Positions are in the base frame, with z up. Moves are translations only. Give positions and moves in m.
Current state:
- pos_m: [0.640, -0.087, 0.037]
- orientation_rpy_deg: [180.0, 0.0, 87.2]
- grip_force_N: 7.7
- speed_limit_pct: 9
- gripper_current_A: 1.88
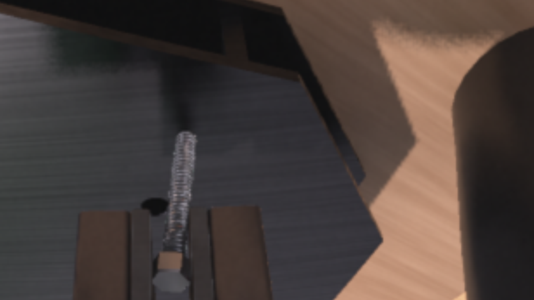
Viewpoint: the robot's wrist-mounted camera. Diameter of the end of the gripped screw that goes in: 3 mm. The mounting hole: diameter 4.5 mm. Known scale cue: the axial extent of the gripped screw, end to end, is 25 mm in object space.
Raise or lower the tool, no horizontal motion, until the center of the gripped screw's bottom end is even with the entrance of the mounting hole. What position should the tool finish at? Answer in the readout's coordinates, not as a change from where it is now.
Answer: [0.640, -0.087, 0.036]
